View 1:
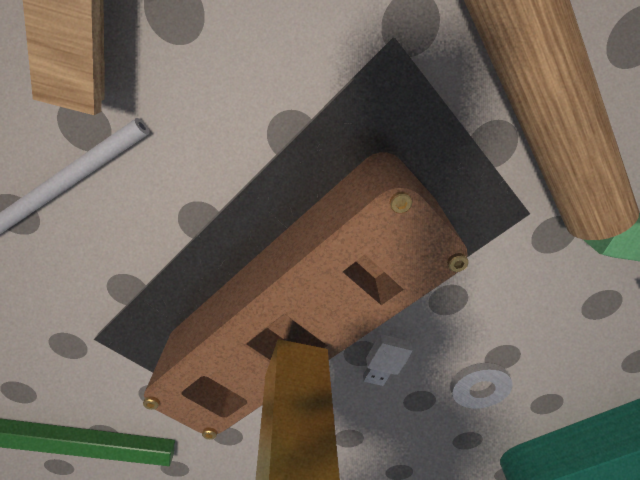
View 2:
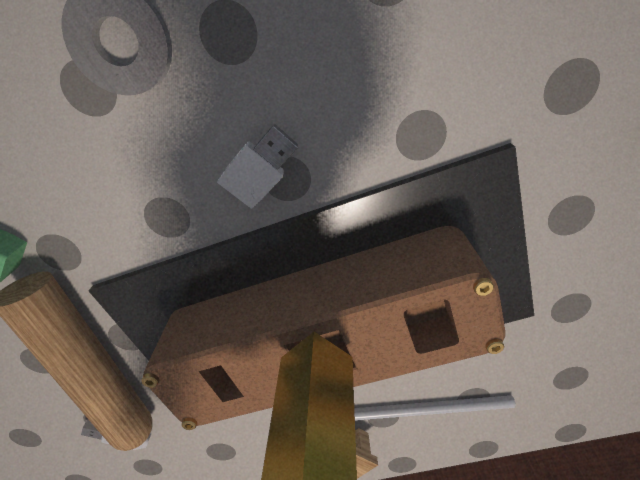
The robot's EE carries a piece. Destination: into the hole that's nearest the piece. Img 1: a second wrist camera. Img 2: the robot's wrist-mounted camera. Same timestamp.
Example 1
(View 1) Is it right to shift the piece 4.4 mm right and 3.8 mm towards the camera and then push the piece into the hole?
No. That move goes the wrong way. Tilt the piece's tail end 2 degrees left and 2 degrees away from the camera, pivoting on its tip. Roll it 28 degrees clockwise, as seen from its tail end. Shift the piece 4.4 mm left and 3.8 mm towards the camera. Then guide it straight in.
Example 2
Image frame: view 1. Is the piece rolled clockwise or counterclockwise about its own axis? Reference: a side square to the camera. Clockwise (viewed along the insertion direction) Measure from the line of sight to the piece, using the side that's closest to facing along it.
Clockwise
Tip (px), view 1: (295, 362)
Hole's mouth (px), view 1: (285, 345)
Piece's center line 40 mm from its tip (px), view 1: (295, 466)
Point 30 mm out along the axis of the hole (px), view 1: (279, 415)
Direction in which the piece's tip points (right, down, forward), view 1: [-0.05, -0.48, 0.88]
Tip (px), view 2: (316, 357)
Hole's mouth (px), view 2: (321, 357)
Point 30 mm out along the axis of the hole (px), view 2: (322, 427)
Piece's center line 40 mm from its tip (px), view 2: (309, 465)
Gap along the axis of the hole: 4.7 mm
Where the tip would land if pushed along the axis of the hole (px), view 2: (316, 347)
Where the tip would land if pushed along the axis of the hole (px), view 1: (296, 352)
